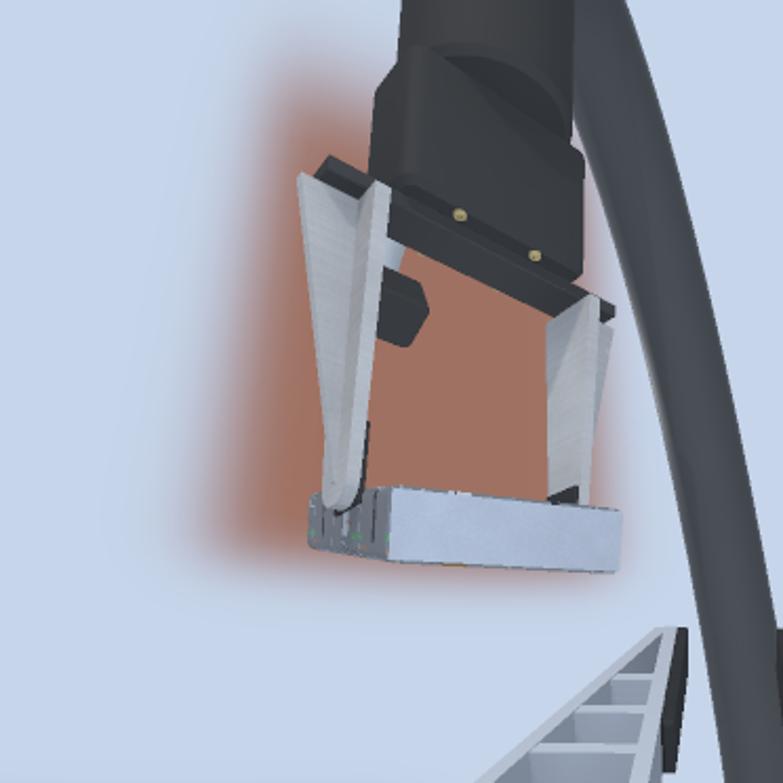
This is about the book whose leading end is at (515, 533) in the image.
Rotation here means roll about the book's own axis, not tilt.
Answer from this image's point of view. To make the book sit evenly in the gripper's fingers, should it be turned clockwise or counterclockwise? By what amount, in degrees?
Clockwise, 8°
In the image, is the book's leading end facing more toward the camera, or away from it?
Toward
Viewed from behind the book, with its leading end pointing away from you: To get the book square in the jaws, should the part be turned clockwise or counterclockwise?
Counterclockwise
